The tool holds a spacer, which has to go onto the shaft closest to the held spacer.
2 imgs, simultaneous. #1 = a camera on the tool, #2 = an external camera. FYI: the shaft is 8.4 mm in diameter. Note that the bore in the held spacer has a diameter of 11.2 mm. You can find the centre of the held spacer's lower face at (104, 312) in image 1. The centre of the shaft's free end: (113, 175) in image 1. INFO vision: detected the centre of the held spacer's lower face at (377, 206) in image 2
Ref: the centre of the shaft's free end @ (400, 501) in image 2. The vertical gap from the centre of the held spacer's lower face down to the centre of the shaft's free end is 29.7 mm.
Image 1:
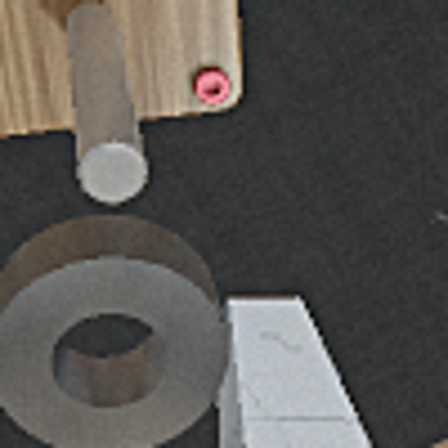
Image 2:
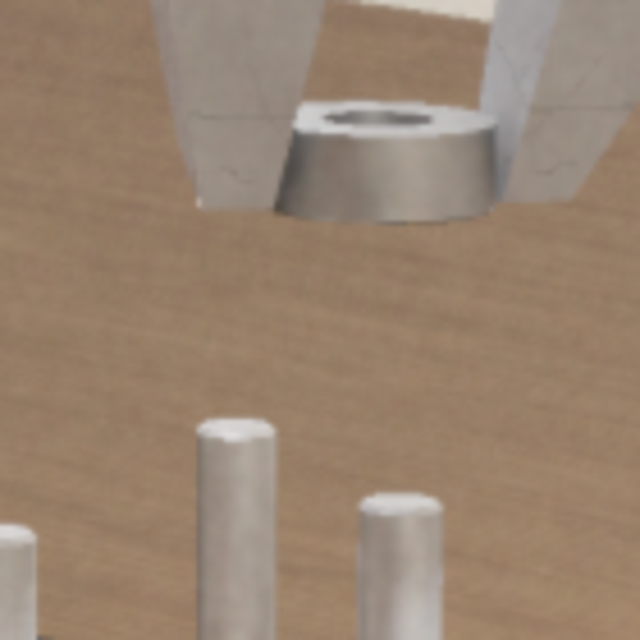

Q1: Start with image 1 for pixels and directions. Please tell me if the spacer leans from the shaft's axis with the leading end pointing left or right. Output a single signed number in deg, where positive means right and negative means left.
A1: 0
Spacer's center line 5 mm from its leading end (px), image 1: (107, 340)
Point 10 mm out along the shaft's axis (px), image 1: (118, 214)
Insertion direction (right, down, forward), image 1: [-0.01, -0.58, 0.82]
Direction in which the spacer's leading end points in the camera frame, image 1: [-0.01, -0.58, 0.82]
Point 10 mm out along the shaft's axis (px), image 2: (401, 402)
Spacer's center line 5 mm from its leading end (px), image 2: (378, 155)
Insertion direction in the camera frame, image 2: [-0.04, 0.97, 0.23]
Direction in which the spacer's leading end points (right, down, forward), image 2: [-0.04, 0.97, 0.23]
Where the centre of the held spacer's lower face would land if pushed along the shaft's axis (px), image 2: (375, 503)
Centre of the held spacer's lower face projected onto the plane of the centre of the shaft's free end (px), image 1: (90, 180)
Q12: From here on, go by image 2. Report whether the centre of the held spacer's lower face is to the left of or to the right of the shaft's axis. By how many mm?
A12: Left, 2 mm
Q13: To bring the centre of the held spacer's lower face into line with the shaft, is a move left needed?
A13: No
